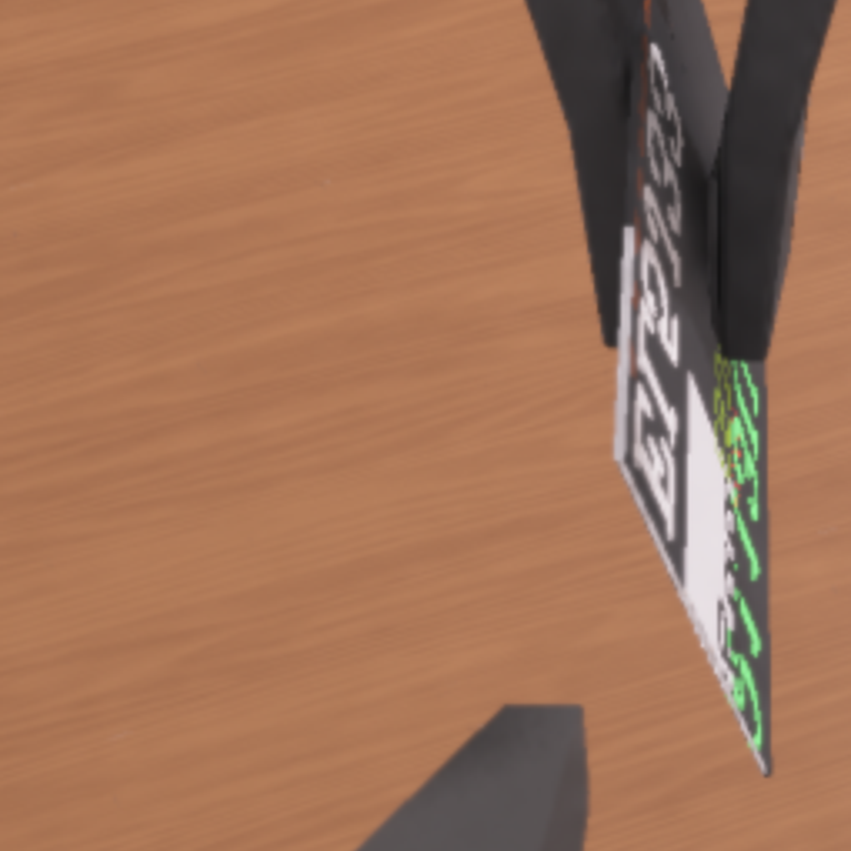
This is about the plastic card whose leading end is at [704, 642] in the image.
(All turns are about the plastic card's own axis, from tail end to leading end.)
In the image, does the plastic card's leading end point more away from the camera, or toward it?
toward
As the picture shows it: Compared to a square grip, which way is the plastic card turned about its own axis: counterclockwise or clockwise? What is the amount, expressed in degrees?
12 degrees counterclockwise
